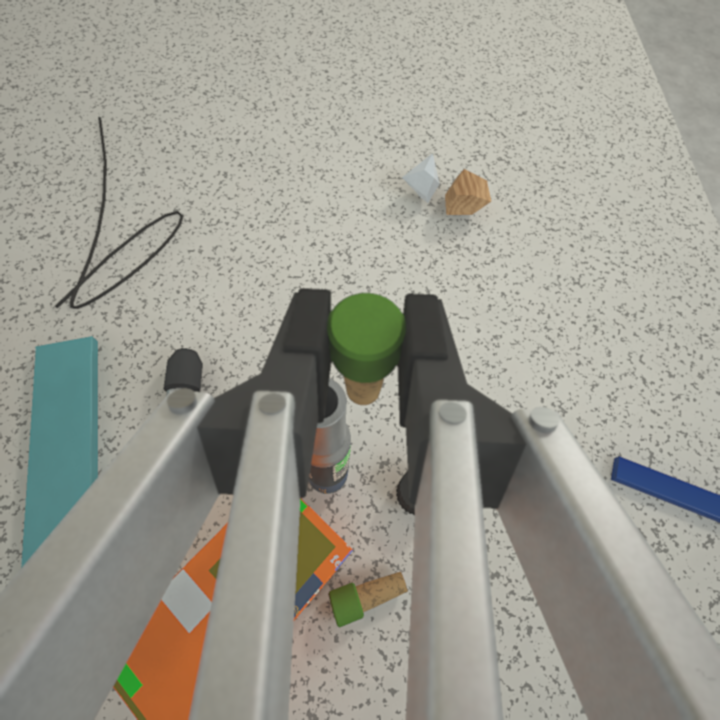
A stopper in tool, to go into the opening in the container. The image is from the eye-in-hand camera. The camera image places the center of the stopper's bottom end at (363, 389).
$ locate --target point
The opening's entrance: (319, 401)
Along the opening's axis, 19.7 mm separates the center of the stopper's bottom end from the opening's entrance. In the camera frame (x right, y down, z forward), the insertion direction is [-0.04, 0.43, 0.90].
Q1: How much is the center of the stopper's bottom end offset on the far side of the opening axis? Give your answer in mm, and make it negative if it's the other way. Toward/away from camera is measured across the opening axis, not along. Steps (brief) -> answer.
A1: Tip at (363, 389), opening at (319, 401)
Gap along the axis ≈ 19.7 mm
Pushed straight in, it lands at (360, 410)
Its miss has a component of 9.5 px nearer to the camera
Scale that way ≈ 2.8 px/mm
Offset = 9.5 / 2.8 = 3.4 mm
Final answer: -3.4
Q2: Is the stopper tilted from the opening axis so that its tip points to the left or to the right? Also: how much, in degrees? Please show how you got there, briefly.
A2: Tip at (363, 389)
30 mm back along its center line: (365, 342)
If it were straight, that would be at (369, 342)
The difference has a component of 4.0 px to the left
At about 4.22 px/mm, that's 4.0 / 4.22 = 0.9 mm
Its top leans asin(0.9 / 30) = 2° that way, so its tip points to the right
Final answer: 2° right
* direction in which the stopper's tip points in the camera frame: [-0.01, 0.43, 0.90]
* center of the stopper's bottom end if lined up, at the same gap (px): (316, 378)
